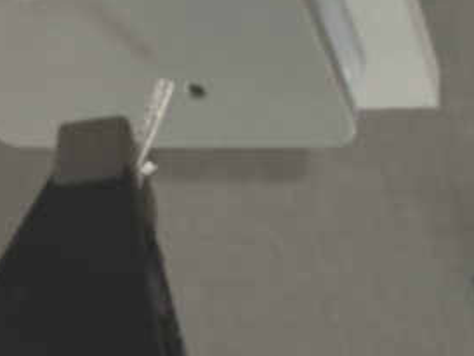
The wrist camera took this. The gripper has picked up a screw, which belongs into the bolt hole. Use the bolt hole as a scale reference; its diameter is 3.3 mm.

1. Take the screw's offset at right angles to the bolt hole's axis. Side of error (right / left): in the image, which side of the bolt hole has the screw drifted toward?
Left

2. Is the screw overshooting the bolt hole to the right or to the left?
left

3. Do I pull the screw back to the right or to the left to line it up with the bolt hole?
right

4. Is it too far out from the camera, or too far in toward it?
Too far in toward the camera, 2.4 mm.
